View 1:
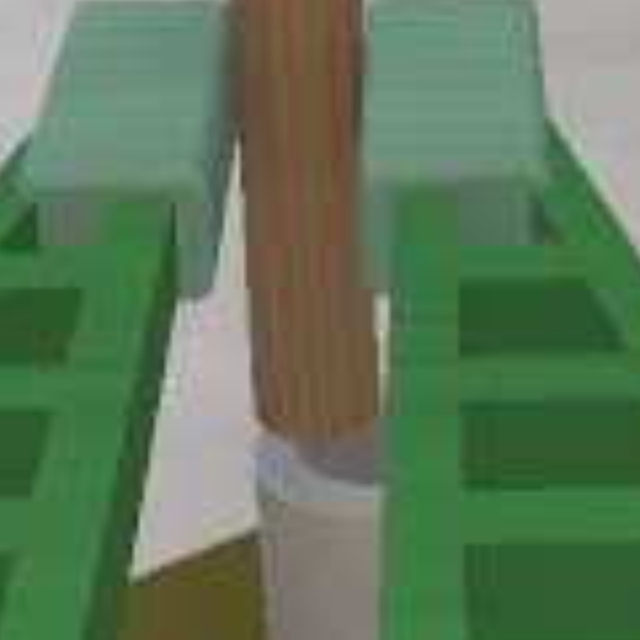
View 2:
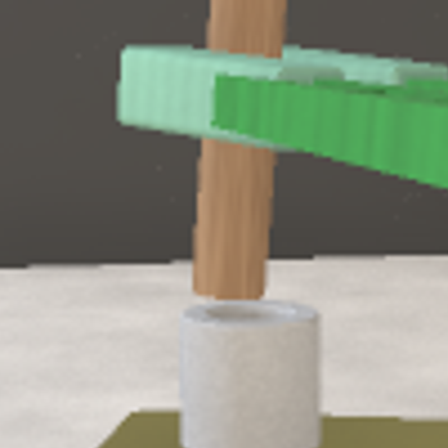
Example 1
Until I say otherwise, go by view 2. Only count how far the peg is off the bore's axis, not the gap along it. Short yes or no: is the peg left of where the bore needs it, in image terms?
Yes

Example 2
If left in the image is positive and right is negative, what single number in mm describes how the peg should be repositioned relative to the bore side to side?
-2.3 mm

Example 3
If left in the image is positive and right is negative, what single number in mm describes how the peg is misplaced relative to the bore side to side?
+2.3 mm

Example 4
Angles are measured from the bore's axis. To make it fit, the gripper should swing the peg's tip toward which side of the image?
Right

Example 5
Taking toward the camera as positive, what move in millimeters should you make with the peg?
-2.5 mm

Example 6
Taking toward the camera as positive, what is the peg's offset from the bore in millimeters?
2.5 mm
